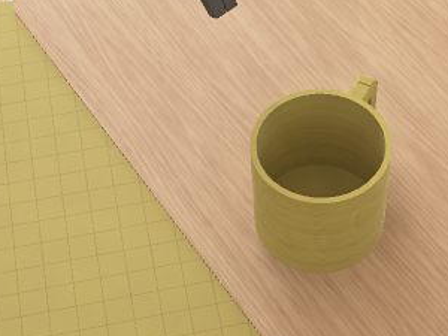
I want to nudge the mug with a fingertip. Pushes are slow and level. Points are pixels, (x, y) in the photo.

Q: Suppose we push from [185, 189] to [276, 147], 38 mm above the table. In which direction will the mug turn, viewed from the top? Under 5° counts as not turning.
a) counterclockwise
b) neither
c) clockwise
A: c
